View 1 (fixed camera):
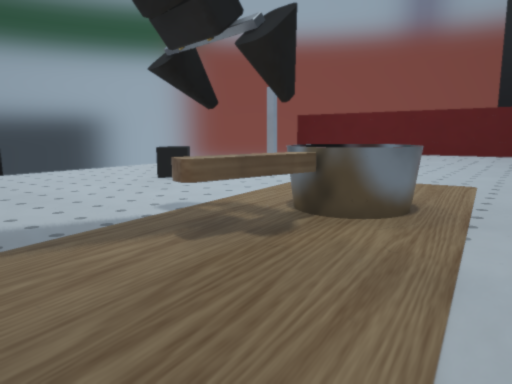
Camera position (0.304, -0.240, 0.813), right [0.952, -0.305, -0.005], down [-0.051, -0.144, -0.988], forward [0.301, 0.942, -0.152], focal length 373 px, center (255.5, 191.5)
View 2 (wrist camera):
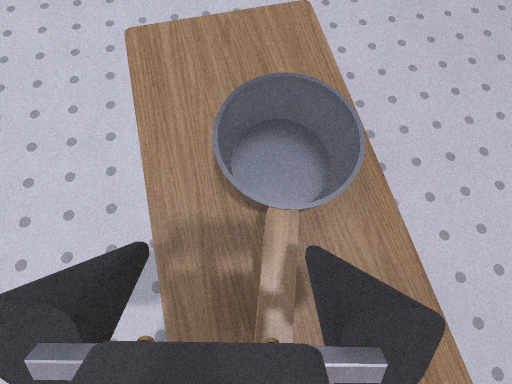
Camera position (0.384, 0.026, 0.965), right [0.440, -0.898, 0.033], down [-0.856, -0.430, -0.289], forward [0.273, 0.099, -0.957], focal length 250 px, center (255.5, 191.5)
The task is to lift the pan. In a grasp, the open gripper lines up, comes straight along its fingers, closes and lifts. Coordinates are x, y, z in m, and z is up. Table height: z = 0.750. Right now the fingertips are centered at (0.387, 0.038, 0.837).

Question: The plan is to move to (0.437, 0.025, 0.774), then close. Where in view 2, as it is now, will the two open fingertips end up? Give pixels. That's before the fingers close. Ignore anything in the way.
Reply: (229, 204) and (327, 206)

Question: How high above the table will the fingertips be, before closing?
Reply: 0.024 m

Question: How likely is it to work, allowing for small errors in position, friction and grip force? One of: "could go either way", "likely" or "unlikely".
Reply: likely

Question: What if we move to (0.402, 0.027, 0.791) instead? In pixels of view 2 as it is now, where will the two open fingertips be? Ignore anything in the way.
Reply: (201, 241) and (314, 243)

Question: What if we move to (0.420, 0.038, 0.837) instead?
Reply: (183, 191) and (329, 195)

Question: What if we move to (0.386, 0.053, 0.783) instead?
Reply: (158, 245) and (269, 248)

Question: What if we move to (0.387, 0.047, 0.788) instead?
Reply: (164, 248) and (277, 251)
